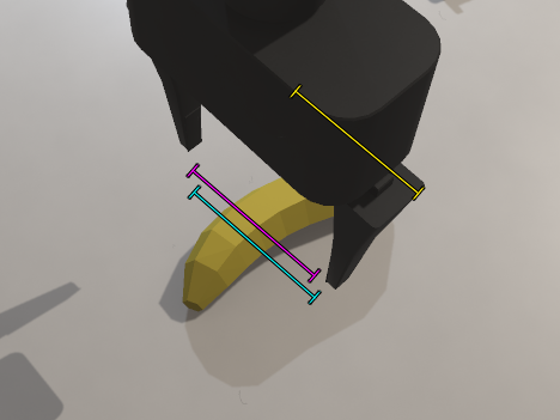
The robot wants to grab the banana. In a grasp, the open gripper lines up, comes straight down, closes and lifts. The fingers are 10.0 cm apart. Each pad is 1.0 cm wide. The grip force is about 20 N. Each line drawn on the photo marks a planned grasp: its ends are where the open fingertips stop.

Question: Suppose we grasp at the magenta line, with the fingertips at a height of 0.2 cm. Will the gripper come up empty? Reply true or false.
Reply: false
